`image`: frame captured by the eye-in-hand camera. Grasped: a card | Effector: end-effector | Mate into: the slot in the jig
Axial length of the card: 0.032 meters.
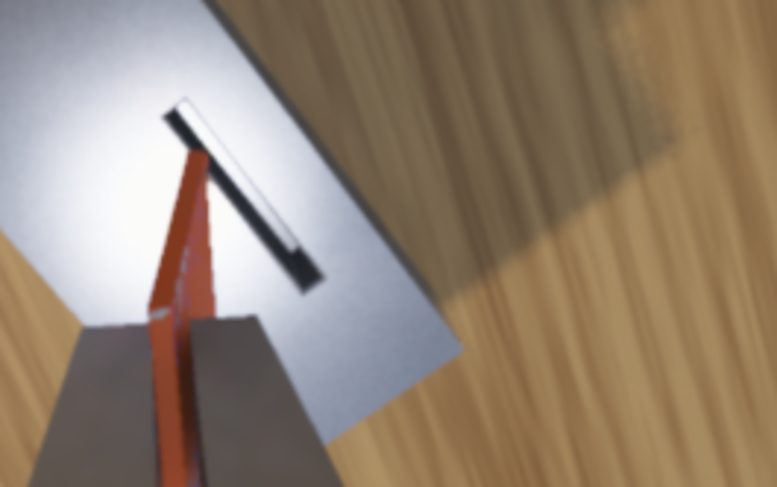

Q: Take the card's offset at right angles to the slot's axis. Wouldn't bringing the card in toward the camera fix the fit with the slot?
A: Yes
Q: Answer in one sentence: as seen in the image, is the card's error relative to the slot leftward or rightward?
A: Its error is leftward.
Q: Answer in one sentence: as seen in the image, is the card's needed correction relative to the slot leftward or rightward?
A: Its needed correction is rightward.
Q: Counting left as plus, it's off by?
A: 5 mm
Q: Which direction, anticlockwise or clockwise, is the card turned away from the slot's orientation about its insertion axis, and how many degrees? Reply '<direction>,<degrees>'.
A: clockwise,34
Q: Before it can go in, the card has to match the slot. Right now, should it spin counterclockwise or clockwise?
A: counterclockwise
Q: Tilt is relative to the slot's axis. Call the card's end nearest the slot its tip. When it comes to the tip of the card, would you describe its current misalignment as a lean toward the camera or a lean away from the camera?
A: Toward
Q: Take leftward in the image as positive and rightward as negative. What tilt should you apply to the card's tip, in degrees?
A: 9°
